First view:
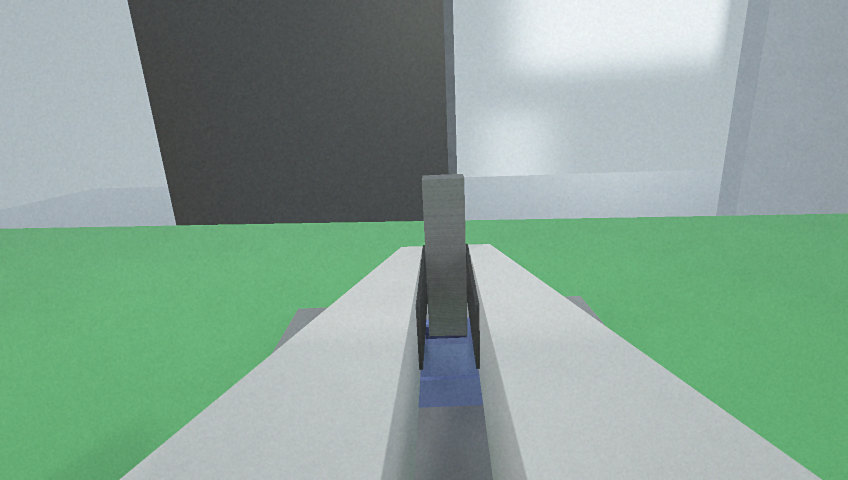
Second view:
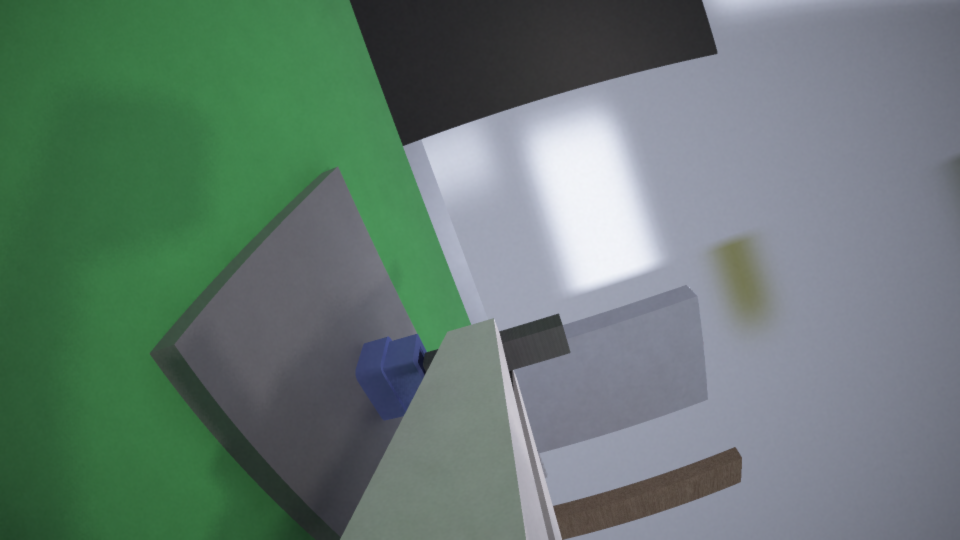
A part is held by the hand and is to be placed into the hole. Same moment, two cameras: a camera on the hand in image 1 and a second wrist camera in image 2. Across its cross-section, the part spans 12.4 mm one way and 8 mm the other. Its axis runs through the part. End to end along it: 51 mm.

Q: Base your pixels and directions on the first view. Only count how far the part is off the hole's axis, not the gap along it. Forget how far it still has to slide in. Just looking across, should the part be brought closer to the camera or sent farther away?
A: farther away
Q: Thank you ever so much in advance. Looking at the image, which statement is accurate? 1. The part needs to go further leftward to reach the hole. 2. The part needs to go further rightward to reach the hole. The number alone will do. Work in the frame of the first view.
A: 1
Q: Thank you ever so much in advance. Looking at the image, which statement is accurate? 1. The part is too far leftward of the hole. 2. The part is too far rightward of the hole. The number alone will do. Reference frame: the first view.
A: 2
